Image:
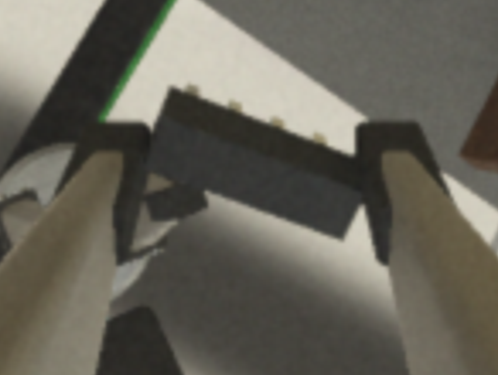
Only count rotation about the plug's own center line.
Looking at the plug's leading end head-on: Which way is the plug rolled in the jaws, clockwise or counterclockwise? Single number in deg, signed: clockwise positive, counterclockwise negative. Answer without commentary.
-23
